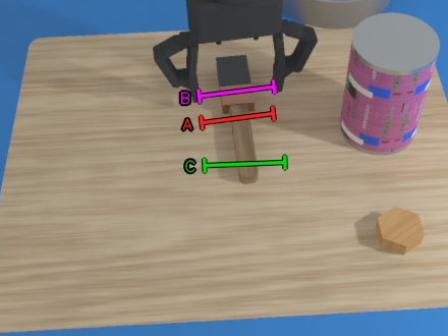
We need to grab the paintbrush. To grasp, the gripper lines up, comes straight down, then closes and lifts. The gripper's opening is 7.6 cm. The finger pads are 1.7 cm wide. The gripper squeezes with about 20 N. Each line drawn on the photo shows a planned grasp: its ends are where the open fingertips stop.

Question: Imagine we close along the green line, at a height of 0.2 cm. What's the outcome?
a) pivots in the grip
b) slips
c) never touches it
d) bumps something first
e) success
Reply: e
